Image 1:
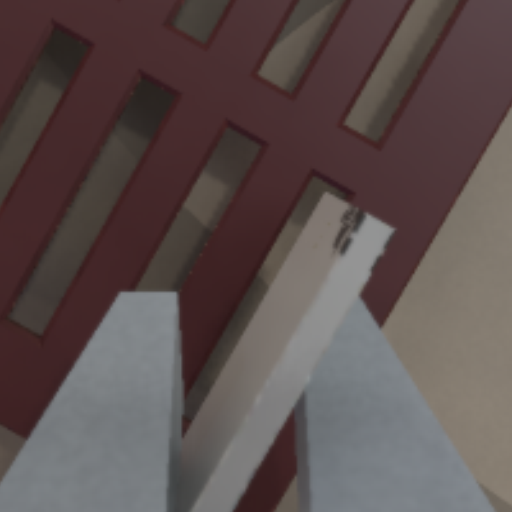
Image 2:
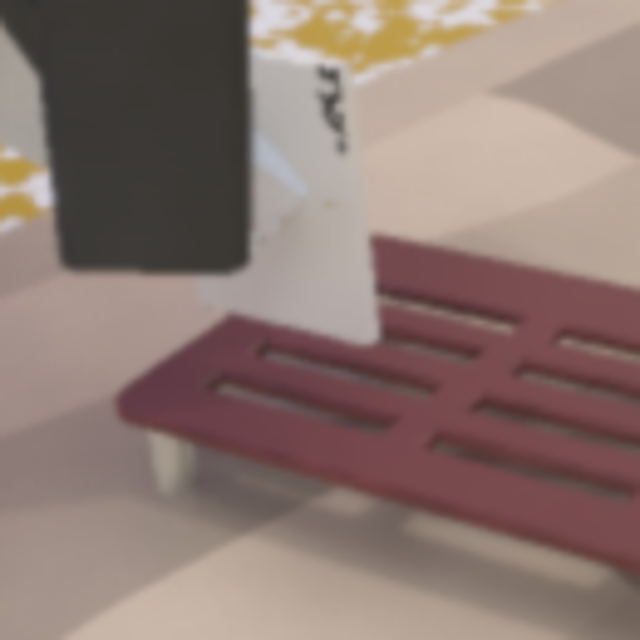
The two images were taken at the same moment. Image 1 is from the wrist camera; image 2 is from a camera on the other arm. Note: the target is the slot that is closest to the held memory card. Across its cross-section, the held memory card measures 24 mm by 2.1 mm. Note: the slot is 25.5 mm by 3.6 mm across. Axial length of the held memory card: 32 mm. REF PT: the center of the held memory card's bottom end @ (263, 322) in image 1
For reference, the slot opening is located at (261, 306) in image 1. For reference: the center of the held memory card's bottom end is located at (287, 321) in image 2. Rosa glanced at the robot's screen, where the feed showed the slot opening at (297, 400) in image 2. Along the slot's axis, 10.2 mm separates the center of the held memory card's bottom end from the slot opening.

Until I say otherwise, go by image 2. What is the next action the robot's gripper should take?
It's lined up and straight, so push it straight in.
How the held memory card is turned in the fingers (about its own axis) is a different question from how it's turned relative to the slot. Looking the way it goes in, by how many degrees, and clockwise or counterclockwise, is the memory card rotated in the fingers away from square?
It's rotated 30° clockwise away from square.
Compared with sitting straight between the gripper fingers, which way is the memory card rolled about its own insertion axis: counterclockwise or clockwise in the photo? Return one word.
clockwise
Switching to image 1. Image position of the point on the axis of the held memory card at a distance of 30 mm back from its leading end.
(274, 395)
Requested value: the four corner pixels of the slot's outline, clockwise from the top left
(314, 175), (348, 195), (209, 435), (175, 416)
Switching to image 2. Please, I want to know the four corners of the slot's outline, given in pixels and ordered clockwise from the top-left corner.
(202, 384), (221, 371), (397, 418), (379, 432)
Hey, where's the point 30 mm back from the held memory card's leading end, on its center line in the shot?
(254, 68)
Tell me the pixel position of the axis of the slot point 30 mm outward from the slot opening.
(266, 158)
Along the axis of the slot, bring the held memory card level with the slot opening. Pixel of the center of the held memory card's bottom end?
(297, 400)
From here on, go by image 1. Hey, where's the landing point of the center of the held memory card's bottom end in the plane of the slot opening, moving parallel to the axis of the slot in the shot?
(261, 306)
